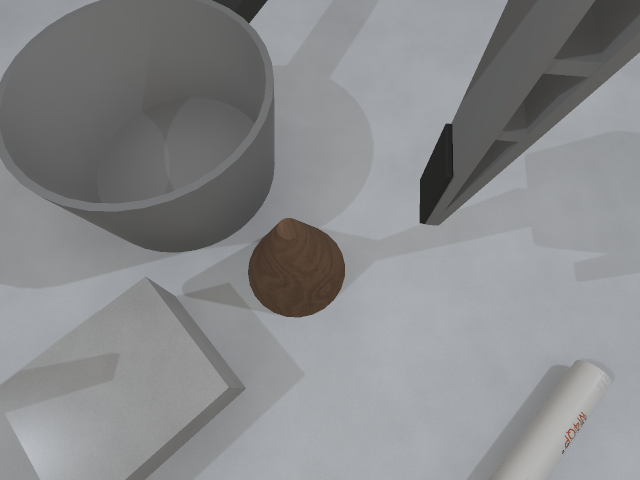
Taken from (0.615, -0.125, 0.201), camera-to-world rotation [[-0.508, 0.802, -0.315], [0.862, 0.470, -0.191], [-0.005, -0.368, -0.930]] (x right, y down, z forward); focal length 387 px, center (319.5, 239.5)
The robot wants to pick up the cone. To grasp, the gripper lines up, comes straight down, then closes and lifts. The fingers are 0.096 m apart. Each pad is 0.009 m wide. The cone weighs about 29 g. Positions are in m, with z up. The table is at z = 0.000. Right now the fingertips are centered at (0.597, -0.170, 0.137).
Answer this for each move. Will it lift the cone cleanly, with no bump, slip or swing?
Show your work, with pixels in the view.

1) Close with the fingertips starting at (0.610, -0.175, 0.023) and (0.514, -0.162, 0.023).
Open fingertips: (234, 323) and (357, 178)
Their height above the table: 0.023 m
Way in: clear.
The fingers overlap it by 0.032 m from their tips.
Width at the pads: 0.034 m
Once gripped, the pads press on it about 20° from head-on.
Weight: about 29 g
Center of mass: (294, 258), 0.000 m horizontally from the middle of where it's gripped
The pads can hold that.
Answer: Yes
